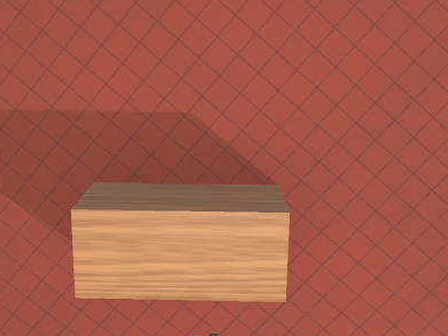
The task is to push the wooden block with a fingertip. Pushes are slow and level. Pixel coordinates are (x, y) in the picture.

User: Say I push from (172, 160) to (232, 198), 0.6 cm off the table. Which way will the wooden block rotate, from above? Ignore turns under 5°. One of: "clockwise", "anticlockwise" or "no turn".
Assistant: clockwise
